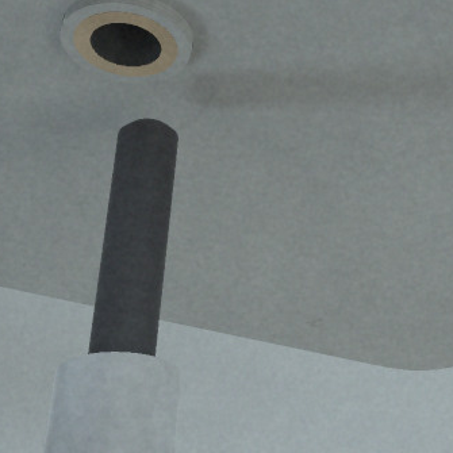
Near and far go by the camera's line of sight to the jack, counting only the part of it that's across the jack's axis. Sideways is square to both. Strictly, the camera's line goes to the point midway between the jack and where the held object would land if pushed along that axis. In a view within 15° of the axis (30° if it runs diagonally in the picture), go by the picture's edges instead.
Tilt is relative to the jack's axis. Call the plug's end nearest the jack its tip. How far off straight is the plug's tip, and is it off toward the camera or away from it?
4°, toward the camera
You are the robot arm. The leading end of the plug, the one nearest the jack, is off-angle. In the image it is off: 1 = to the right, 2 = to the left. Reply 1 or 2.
2
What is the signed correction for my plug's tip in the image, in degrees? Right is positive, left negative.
4°
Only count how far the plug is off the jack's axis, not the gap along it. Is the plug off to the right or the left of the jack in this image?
The right
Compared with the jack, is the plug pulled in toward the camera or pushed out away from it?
Pushed out
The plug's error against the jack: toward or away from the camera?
Away
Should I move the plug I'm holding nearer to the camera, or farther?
I should move it nearer.
